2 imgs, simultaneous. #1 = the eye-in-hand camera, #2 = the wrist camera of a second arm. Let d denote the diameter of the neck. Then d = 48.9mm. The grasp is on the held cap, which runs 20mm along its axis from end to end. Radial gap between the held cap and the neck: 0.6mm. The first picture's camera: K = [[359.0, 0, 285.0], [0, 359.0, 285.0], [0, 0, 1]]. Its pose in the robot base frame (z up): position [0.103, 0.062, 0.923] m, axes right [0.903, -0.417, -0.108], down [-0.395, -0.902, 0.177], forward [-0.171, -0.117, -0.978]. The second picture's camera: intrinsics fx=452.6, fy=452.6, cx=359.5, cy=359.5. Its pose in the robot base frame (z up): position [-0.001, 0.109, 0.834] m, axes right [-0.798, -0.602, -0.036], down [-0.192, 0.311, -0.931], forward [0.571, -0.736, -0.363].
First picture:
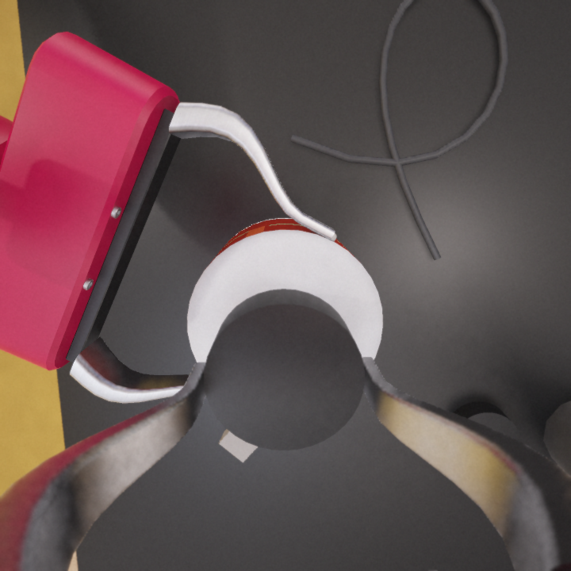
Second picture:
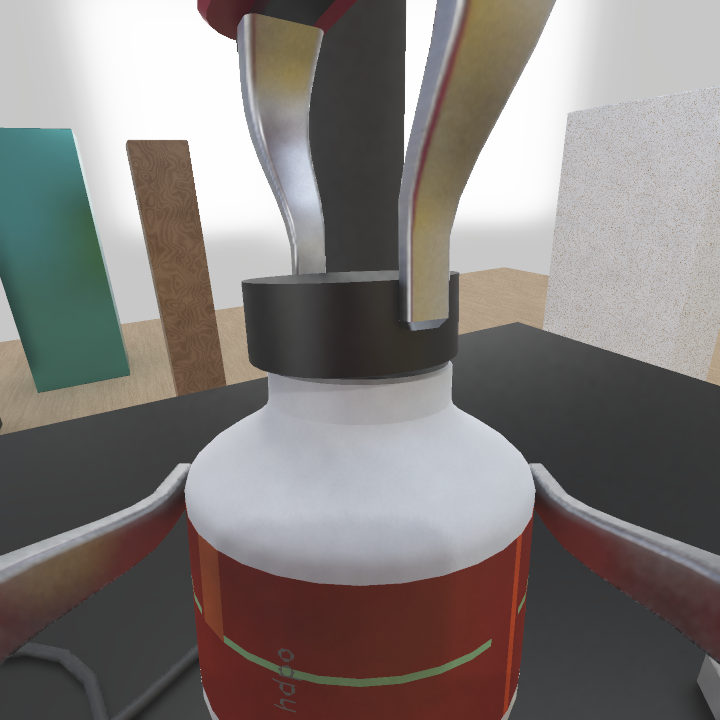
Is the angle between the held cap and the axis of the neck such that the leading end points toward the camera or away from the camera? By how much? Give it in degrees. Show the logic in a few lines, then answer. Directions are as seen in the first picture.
If it were straight, the held cap would be seen about 28° from end-on
It's seen about 25° from end-on
Its back end leans 28 - 25 = 3° toward the camera, so its leading end points away from the camera
=> Away, 3°

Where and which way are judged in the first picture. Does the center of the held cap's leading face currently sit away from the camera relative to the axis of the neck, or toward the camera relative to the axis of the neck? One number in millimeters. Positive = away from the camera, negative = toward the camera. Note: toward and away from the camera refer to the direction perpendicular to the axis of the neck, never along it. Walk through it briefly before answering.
The first picture: leading end at (283, 355), neck at (287, 359)
The second picture: leading end at (353, 351), neck at (360, 357)
Let g be the gap along the axis, d the offset away from the first picture's camera, and s the offset to the right in the first picture
s ≈ -1.2 mm
In the first picture it looks -1.3 mm out along the axis: 0.47 g + 0.88 d + 0.01 s = -1.3
In the second picture it looks 1.7 mm out along the axis: 0.98 g + 0.1 d + 0.18 s = 1.7
Solving: g = 2.2 mm, d = -2.7 mm
=> -2.7
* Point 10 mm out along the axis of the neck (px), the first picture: (287, 372)
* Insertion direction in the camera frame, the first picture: [-0.02, -0.28, 0.96]
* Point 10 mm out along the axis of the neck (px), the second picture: (360, 320)
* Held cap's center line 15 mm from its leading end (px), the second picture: (351, 293)
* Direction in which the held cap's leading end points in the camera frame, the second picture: [0.04, 0.97, 0.23]
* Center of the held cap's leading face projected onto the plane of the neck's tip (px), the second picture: (353, 359)
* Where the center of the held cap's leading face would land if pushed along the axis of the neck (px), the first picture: (283, 353)
